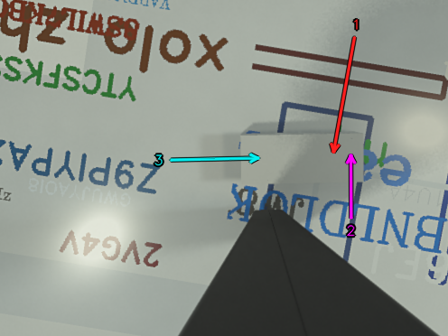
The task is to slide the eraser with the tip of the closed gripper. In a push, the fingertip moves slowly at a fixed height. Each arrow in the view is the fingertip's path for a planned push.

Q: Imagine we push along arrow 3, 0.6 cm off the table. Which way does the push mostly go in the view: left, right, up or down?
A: right

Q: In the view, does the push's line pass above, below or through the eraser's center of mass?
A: Through it

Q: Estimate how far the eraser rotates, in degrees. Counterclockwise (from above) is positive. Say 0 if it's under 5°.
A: 0
